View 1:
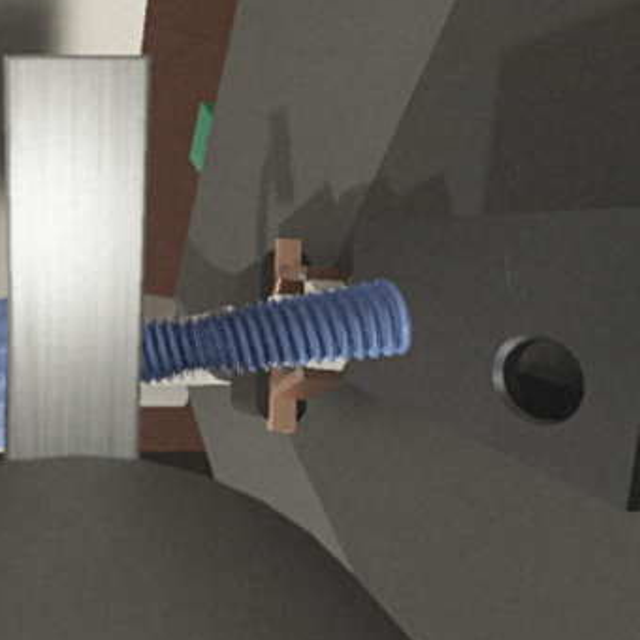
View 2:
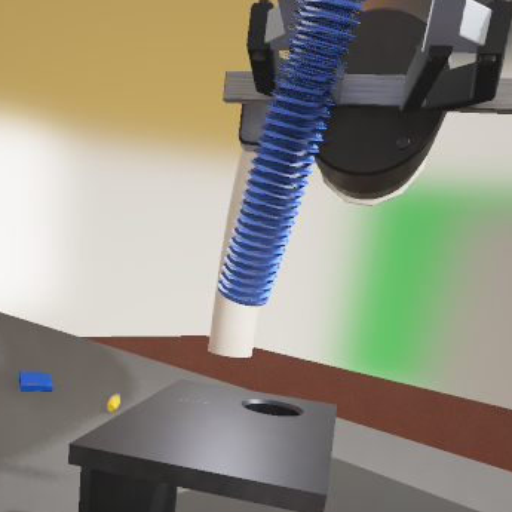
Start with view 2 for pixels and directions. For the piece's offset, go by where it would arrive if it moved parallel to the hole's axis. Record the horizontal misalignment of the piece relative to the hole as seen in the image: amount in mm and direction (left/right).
17 mm left

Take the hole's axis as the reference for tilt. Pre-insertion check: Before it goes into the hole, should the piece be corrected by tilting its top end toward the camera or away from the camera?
Its top end should be tilted 18.5° away from the camera.

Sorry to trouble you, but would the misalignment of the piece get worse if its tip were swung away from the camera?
Yes

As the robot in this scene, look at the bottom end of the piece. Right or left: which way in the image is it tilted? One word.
left

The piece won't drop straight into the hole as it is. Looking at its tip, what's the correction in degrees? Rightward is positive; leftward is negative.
+9.9°

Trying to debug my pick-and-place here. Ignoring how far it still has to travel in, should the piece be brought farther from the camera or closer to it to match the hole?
Closer
